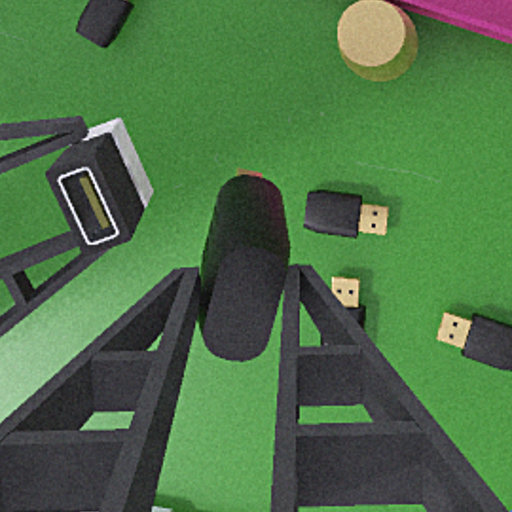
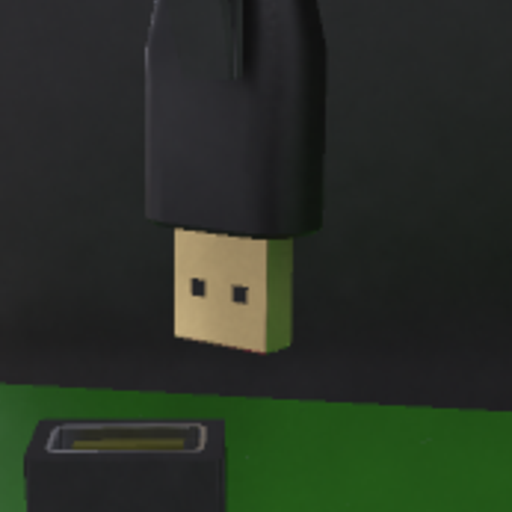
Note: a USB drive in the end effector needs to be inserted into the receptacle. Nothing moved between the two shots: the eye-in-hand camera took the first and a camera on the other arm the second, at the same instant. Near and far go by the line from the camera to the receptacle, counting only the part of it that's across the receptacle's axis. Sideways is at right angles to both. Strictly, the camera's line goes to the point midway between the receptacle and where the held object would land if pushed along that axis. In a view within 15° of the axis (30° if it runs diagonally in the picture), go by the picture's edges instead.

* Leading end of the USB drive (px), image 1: (241, 202)
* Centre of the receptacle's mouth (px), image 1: (88, 206)
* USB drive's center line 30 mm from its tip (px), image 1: (243, 284)
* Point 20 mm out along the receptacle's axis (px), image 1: (55, 258)
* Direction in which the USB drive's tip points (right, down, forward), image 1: [-0.09, -0.21, 0.97]
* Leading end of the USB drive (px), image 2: (231, 341)
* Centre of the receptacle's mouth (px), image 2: (127, 438)
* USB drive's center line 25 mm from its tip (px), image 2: (234, 97)
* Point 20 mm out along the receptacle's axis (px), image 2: (117, 211)
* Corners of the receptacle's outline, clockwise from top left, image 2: (58, 427), (201, 426), (199, 450), (49, 450)
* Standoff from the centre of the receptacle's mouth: 0 mm
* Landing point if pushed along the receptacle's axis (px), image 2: (231, 345)
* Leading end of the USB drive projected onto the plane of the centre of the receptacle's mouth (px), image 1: (241, 201)
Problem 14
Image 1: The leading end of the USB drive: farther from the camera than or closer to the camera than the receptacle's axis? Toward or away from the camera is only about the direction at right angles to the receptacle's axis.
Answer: Closer
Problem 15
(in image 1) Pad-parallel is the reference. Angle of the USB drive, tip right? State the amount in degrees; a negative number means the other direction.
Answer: -5
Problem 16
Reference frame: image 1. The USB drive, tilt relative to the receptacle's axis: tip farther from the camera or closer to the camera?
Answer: Farther
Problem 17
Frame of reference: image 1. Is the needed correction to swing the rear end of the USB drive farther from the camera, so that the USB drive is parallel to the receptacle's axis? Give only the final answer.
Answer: Yes
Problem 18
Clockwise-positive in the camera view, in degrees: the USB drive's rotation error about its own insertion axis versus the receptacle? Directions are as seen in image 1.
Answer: 36°
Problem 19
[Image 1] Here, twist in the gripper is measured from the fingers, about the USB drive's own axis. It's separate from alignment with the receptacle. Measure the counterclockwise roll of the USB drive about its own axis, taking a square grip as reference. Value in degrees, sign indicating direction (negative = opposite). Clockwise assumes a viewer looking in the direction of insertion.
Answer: -16
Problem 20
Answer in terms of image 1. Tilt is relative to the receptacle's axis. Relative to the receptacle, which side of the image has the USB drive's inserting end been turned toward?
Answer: Left
